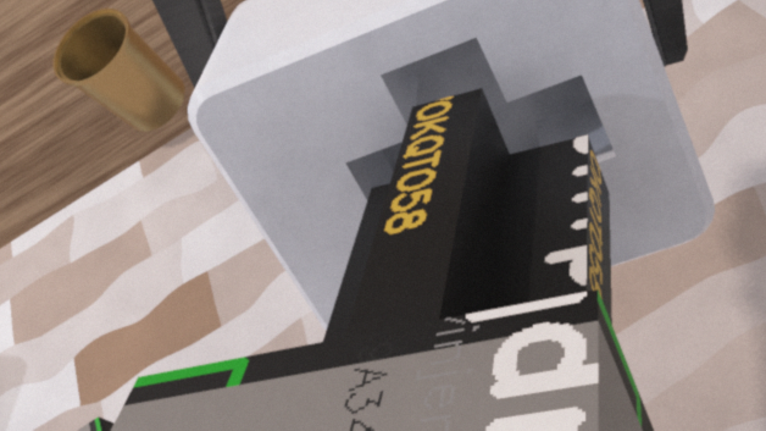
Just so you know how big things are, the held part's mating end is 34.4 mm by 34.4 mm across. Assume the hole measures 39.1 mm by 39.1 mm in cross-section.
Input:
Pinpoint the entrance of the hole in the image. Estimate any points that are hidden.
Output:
(479, 159)

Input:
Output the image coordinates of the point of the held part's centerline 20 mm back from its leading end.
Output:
(475, 273)

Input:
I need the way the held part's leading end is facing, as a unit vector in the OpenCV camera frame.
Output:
[0.15, -0.54, 0.83]

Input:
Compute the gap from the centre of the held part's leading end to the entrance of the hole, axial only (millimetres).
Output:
5

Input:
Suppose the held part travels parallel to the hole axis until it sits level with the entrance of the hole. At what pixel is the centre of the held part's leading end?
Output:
(487, 169)

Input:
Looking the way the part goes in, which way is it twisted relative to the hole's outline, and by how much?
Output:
Clockwise, 3°

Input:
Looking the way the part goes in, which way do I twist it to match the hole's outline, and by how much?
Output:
Counterclockwise, 3°

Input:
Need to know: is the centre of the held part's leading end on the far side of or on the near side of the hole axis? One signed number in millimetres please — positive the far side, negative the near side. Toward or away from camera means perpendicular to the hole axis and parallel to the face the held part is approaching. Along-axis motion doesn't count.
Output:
2

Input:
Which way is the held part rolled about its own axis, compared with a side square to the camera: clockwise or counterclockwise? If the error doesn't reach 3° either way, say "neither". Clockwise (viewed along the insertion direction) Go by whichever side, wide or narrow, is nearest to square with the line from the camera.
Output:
Counterclockwise

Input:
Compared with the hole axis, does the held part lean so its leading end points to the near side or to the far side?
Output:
Near side

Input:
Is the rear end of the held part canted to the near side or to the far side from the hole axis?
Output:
Far side

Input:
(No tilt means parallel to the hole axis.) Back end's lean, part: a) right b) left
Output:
b

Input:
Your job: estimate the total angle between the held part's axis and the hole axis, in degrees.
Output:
7
